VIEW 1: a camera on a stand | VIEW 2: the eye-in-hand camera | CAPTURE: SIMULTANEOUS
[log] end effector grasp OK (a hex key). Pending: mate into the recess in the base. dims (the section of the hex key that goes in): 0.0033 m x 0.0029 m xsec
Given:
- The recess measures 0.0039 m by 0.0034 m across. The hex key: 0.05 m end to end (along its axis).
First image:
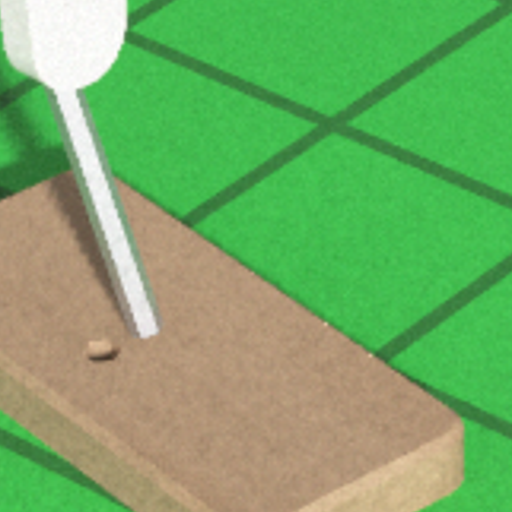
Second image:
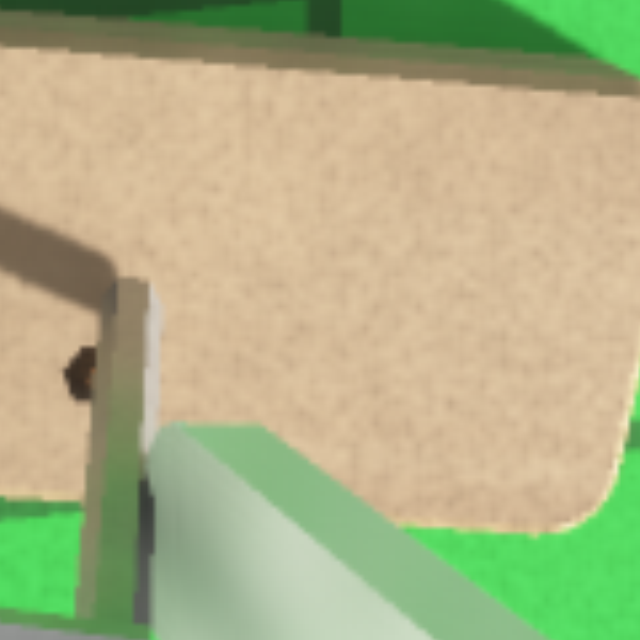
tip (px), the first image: (148, 332)
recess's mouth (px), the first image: (101, 350)
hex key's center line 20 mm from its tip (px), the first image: (81, 140)
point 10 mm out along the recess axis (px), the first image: (94, 262)
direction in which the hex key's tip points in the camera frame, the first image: [0.29, 0.83, 0.47]
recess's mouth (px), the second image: (95, 374)
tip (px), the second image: (131, 301)
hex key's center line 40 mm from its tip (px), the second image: (114, 583)
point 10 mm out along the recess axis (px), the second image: (153, 433)
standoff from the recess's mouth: 0.06 cm
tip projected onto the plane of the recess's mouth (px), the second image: (128, 298)
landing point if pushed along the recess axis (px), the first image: (148, 337)
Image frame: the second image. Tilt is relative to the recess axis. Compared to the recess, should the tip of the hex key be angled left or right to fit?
Left.
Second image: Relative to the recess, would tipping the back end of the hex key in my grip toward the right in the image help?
Yes
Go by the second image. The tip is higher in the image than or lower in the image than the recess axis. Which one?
higher
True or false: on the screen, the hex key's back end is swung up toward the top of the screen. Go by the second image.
False
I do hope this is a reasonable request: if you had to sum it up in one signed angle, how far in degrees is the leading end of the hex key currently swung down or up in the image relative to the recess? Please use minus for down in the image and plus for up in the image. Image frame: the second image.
+2°
